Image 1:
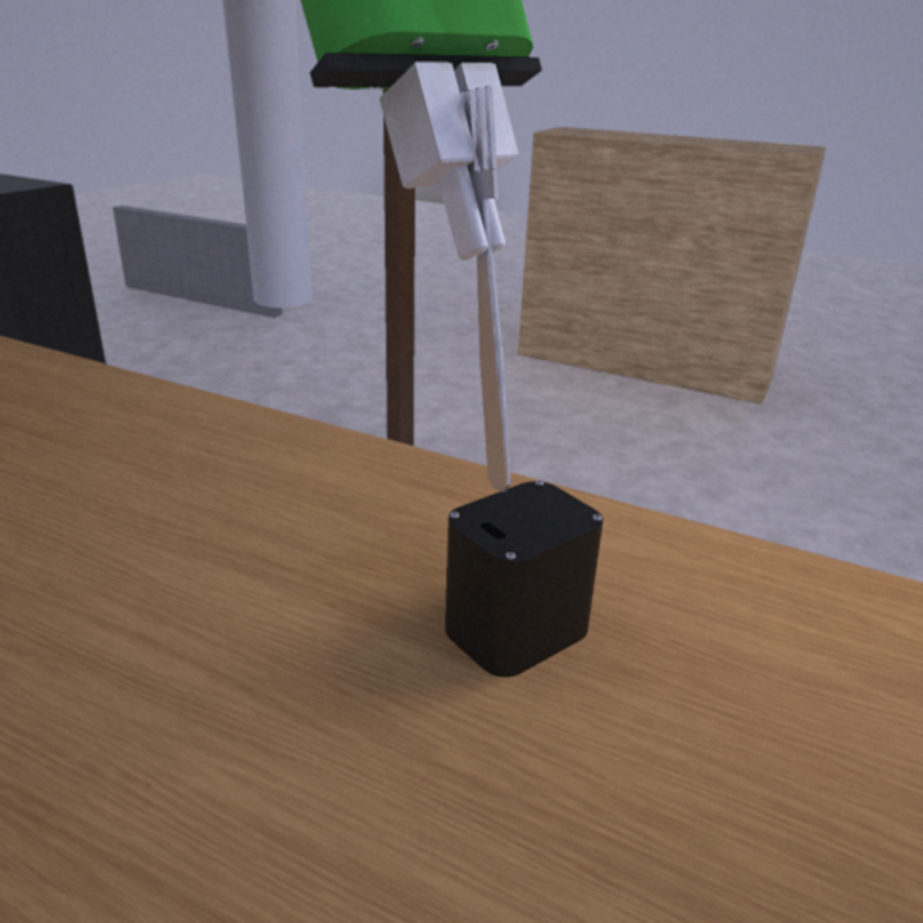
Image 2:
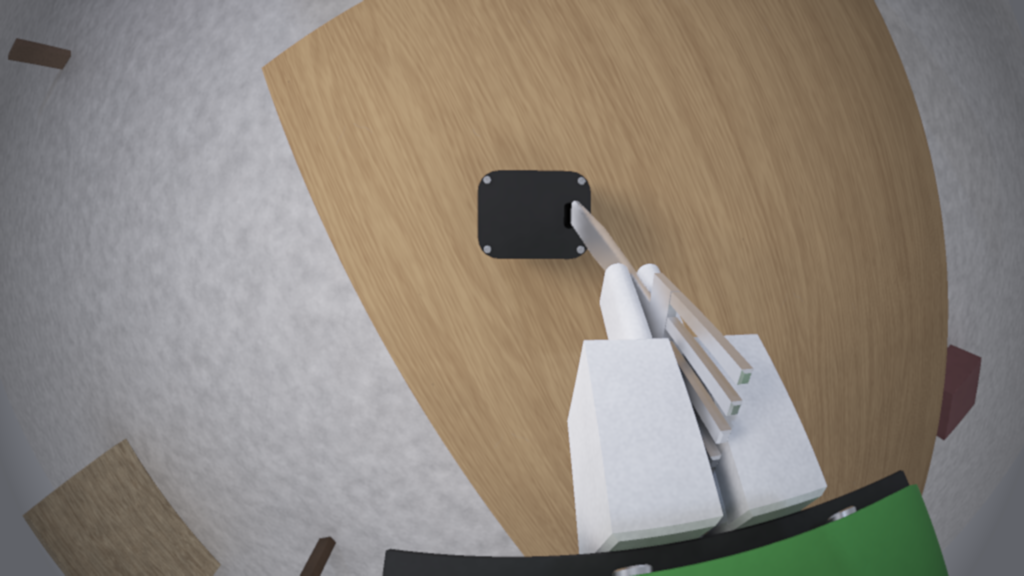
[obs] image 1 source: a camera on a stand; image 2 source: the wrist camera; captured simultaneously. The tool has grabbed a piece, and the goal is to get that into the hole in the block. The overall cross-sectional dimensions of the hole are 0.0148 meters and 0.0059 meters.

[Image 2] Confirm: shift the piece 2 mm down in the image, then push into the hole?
Not yet. Swing the piece's tail end 10.2° up in the image, pivoting on its leading end. Then make that move, and guide it straight in.

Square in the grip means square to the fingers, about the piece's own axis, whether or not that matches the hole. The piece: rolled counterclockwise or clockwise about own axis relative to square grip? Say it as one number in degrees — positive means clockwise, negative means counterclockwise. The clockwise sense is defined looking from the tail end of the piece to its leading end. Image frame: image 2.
0.0
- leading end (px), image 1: [499, 489]
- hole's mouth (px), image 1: [493, 530]
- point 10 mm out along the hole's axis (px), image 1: [494, 511]
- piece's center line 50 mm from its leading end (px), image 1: [492, 375]
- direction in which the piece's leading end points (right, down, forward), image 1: [0.08, 0.94, 0.33]
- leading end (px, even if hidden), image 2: [574, 212]
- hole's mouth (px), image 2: [569, 215]
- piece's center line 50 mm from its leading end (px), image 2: [593, 236]
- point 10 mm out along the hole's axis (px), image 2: [571, 216]
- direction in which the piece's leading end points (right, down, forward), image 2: [0.00, -0.37, 0.93]
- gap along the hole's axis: 22 mm
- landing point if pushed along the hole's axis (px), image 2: [568, 211]
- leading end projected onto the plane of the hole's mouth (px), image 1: [497, 532]

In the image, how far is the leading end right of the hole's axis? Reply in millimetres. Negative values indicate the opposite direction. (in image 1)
+2
